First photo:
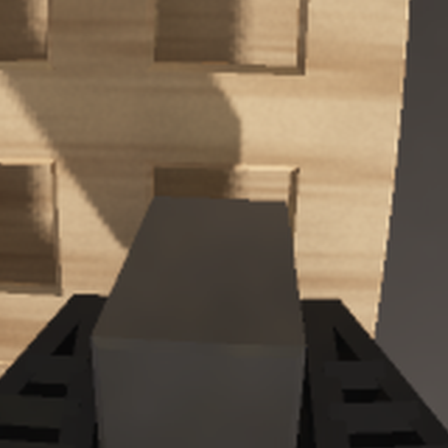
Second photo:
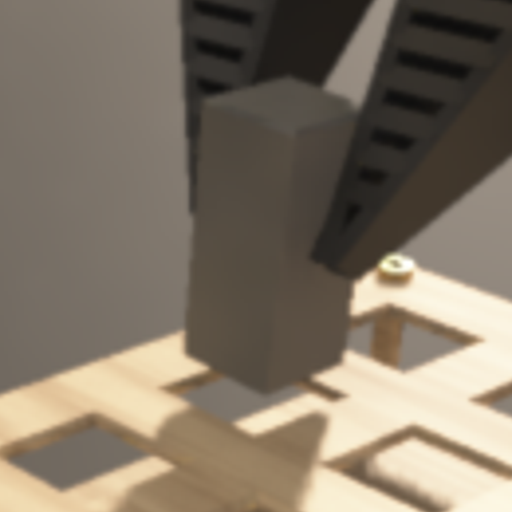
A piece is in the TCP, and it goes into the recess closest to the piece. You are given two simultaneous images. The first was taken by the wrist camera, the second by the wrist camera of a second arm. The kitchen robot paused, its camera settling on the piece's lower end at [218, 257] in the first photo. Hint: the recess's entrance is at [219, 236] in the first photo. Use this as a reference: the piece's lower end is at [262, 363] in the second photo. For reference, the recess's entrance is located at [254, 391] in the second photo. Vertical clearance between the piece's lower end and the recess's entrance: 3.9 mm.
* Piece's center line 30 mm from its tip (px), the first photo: [201, 393]
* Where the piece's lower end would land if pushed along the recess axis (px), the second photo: [260, 389]
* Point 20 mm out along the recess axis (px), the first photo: [218, 306]

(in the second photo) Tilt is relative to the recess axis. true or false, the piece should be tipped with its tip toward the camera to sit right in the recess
true

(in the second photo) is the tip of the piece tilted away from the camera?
yes
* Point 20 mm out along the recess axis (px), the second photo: [264, 252]

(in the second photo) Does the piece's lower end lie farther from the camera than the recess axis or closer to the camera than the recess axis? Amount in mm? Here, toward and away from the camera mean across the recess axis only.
Farther, 1.0 mm

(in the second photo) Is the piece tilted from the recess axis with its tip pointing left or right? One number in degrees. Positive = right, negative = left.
-2
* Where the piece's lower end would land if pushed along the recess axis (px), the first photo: [218, 246]
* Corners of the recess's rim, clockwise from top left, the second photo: [166, 388], [252, 356], [341, 395], [255, 430]

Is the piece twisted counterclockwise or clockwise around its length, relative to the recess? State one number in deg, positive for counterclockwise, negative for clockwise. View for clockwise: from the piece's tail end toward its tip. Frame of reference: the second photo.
1
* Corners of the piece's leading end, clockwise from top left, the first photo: [159, 199], [280, 204], [274, 312], [160, 307]

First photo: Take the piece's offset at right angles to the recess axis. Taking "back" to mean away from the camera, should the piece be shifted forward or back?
forward

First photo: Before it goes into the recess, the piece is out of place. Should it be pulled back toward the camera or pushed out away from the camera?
Pulled back
